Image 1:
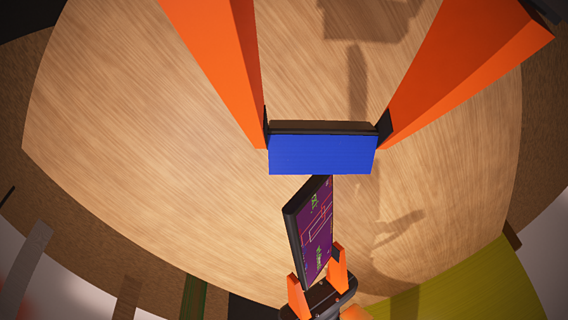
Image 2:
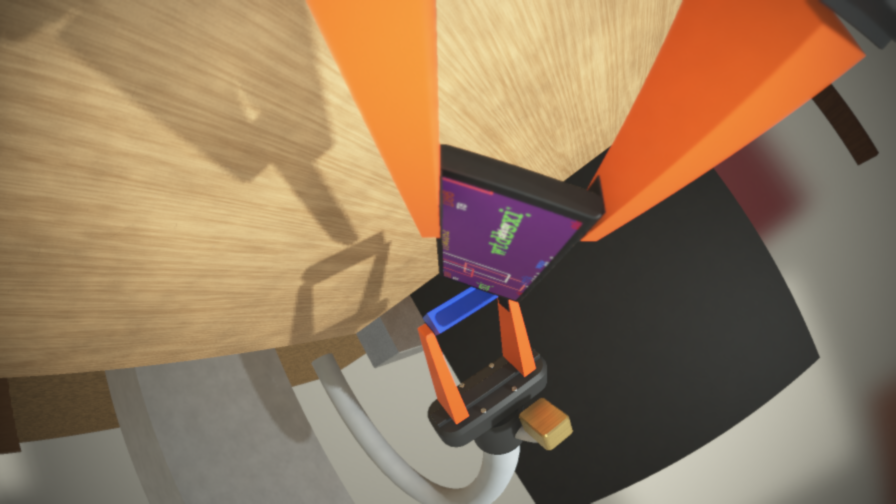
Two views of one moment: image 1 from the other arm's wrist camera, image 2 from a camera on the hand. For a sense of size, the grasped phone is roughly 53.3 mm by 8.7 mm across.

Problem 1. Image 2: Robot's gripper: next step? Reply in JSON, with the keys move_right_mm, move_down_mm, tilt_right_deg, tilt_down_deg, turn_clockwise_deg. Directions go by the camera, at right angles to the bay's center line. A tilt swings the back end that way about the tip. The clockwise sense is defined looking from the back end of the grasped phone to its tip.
{"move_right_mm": -1.2, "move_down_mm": 6.9, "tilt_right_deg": 11, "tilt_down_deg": 1, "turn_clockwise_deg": -52}

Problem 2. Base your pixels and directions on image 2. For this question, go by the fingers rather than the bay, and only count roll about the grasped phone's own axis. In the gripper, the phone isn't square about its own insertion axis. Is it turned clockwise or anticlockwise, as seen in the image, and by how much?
clockwise, 18.6°
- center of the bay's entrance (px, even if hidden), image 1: (319, 167)
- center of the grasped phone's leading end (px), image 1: (309, 185)
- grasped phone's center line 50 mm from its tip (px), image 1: (313, 230)
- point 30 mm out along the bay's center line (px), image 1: (315, 206)
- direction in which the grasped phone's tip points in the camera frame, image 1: [-0.14, -0.79, -0.59]
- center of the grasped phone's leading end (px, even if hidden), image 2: (481, 283)
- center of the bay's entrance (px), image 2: (472, 299)
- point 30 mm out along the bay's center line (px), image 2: (485, 290)
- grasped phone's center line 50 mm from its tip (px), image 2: (490, 257)
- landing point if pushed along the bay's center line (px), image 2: (474, 289)
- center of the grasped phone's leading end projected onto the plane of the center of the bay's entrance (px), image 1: (311, 163)

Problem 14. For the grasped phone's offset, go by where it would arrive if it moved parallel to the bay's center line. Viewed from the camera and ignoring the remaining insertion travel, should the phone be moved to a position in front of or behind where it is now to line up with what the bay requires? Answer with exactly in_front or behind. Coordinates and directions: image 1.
in_front
